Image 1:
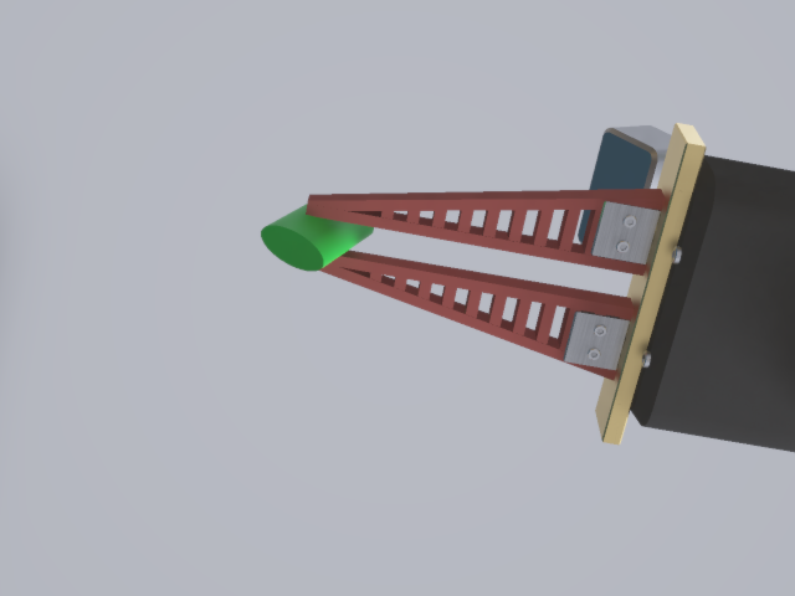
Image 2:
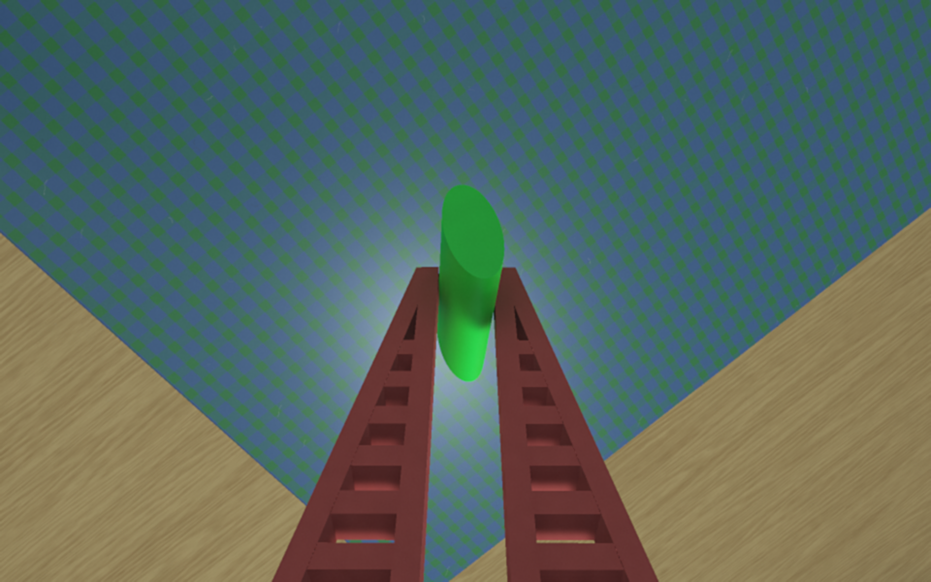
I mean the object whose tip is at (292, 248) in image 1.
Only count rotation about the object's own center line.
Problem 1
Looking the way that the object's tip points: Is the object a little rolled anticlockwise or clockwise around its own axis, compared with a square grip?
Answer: Anticlockwise
